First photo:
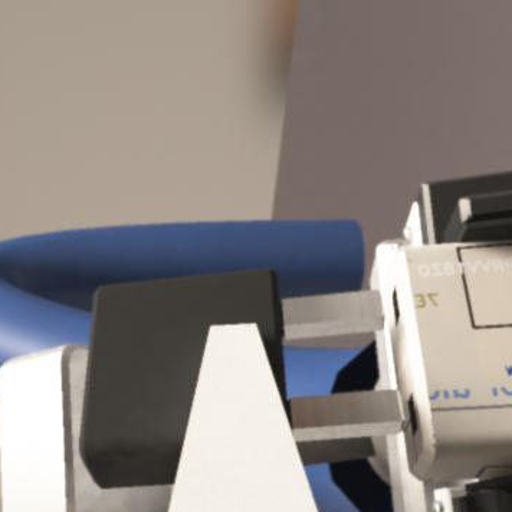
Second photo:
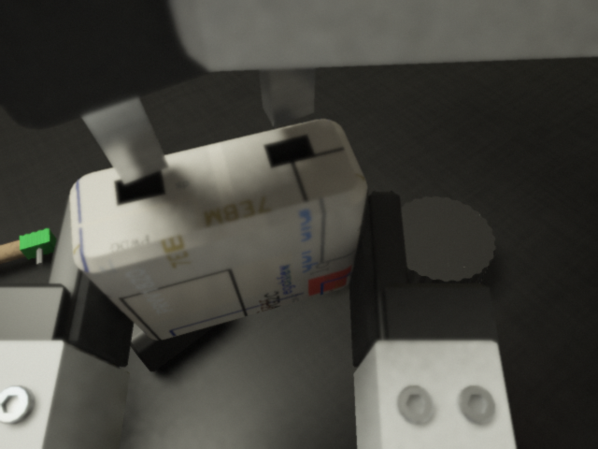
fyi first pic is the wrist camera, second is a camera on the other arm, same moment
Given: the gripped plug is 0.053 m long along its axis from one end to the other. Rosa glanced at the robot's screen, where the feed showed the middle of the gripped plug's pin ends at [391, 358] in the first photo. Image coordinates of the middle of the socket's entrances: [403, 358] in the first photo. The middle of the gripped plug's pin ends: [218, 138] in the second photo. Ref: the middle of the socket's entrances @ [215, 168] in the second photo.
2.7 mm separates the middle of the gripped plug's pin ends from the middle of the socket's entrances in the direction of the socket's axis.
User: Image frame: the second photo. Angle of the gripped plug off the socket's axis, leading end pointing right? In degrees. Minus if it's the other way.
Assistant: 0
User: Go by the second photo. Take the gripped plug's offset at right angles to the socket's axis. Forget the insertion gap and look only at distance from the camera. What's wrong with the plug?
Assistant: Too far from the camera.
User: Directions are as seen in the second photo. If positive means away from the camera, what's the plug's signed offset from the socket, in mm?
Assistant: +3 mm
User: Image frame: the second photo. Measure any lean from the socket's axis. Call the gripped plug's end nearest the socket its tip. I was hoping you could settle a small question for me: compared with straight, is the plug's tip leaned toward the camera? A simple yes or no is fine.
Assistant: No
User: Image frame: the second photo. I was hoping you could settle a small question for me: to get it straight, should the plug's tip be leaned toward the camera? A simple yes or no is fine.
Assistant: Yes
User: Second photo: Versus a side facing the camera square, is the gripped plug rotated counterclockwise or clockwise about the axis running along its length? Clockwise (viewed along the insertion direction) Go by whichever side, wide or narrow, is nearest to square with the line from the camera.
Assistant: counterclockwise
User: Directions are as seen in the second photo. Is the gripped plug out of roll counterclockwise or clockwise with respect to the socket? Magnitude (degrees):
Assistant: counterclockwise, 9°
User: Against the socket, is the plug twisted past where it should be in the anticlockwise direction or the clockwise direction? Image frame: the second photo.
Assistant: anticlockwise
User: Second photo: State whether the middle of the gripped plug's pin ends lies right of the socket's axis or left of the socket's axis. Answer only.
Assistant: right
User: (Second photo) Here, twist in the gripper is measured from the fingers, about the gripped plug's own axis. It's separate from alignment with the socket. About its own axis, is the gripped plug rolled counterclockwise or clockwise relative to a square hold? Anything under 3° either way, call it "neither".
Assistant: neither
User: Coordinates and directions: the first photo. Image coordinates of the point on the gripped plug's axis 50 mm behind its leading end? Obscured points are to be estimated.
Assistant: [110, 382]
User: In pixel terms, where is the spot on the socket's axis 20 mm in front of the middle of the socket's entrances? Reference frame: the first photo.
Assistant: [290, 365]
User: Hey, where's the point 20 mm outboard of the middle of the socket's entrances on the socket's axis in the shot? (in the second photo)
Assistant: [183, 56]
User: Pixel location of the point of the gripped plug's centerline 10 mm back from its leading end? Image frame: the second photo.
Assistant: [205, 88]
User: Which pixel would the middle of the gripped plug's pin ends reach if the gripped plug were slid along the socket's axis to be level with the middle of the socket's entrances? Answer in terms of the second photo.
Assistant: [221, 150]
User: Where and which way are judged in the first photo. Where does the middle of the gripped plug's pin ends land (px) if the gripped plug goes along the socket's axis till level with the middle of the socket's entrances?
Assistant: [408, 357]
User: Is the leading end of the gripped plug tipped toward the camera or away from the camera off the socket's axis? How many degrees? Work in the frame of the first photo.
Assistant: toward, 3°
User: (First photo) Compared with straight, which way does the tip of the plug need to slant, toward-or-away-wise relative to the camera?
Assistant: Away from the camera
